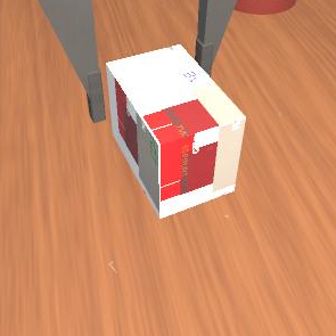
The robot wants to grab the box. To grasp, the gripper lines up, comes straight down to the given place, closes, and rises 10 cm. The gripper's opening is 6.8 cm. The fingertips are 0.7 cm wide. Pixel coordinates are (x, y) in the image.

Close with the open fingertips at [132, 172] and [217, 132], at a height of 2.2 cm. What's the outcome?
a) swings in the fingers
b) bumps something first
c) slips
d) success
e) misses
d
